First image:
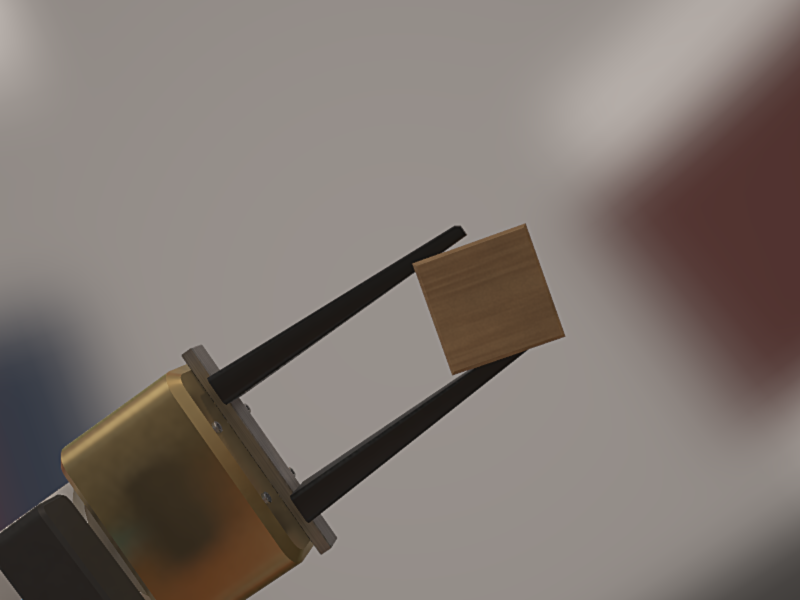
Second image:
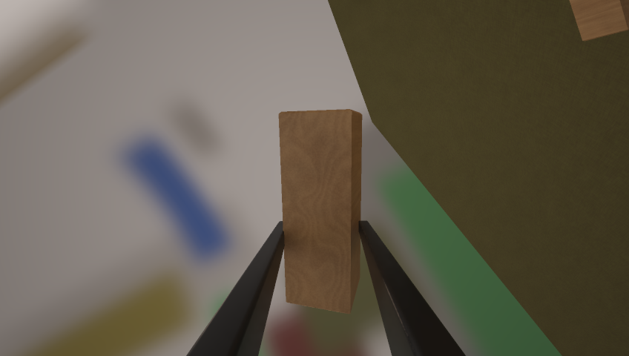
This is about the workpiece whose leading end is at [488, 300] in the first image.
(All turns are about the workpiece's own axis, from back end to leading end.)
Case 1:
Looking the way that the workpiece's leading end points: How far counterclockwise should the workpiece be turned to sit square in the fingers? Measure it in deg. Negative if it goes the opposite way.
-16
